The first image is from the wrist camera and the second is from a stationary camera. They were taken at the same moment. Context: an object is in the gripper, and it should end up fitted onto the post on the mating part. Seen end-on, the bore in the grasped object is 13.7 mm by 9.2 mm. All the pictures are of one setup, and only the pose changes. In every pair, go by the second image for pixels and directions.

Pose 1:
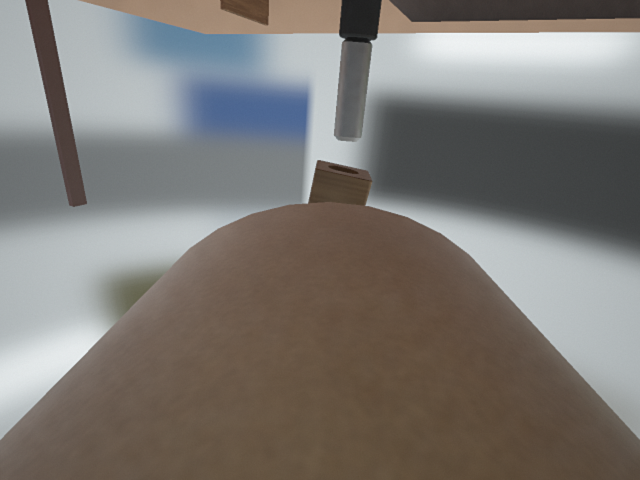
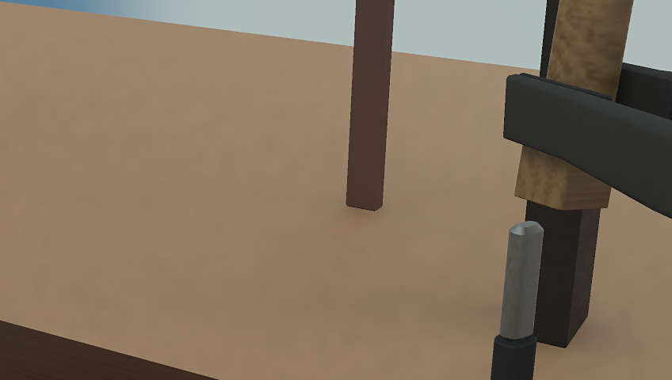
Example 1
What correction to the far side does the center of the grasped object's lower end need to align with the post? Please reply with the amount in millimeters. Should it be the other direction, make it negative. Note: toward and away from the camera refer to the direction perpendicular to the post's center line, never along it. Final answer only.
7.0
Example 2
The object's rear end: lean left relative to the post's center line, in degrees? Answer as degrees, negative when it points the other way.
-4
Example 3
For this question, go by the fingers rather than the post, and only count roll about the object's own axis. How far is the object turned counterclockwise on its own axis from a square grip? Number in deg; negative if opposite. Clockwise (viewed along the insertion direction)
0
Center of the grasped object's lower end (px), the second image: [560, 201]
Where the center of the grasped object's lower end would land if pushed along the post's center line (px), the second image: [557, 234]

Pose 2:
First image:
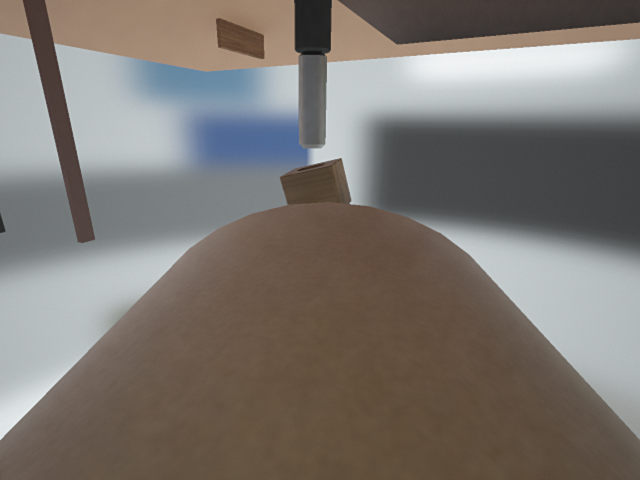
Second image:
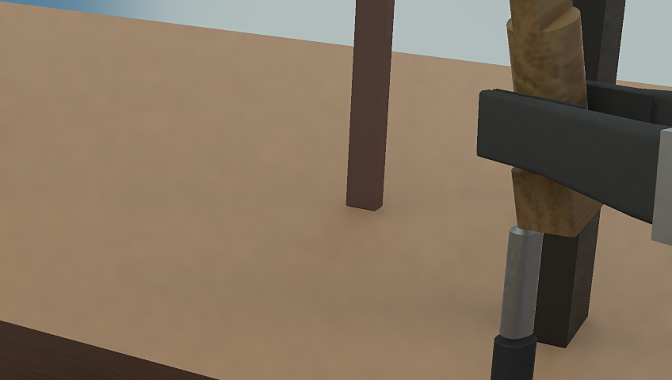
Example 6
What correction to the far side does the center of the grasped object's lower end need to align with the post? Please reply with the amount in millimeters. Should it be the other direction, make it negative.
9.2
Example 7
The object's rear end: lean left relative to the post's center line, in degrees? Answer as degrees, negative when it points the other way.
10
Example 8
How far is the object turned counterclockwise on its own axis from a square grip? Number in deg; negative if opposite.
16
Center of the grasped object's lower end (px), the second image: [561, 215]
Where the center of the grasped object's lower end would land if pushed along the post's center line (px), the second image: [559, 236]
